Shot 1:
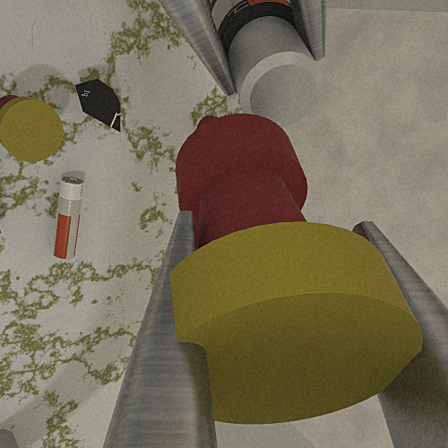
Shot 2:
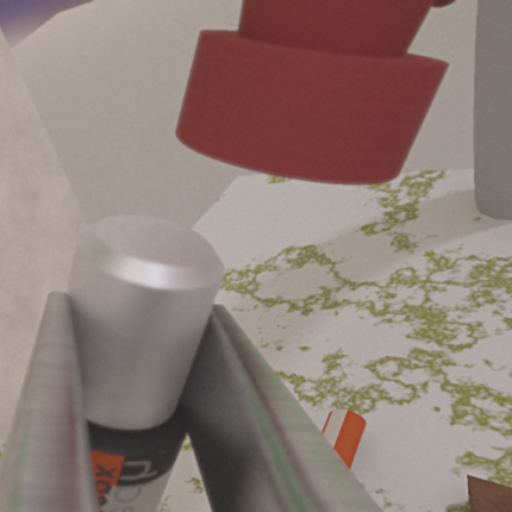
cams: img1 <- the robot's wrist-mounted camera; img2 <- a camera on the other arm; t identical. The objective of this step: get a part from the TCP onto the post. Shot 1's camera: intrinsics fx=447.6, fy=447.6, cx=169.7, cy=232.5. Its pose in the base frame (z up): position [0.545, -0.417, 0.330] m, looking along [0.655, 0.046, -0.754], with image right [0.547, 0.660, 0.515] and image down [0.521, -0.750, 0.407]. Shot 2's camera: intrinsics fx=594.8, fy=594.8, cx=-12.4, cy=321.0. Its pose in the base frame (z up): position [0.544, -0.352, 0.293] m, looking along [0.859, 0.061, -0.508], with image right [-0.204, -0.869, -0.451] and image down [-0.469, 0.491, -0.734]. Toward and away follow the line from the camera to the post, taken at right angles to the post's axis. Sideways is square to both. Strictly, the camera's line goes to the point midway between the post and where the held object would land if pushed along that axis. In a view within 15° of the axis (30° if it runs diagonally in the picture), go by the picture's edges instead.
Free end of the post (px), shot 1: (283, 96)
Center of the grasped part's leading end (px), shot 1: (233, 165)
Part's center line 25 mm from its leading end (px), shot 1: (253, 243)
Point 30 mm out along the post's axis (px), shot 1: (317, 173)
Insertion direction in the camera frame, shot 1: [-0.03, -0.69, 0.72]
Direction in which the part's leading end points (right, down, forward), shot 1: [-0.05, -0.71, 0.70]
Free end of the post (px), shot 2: (153, 238)
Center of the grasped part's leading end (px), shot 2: (280, 151)
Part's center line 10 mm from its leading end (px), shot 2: (308, 69)
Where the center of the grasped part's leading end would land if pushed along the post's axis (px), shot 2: (250, 231)
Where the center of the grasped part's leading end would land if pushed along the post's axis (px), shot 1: (227, 138)

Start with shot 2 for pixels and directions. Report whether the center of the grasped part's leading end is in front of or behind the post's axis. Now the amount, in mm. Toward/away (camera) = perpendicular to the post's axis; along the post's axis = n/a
11.3 mm behind

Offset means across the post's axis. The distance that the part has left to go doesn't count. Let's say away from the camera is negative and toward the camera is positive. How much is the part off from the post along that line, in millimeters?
-11.3 mm
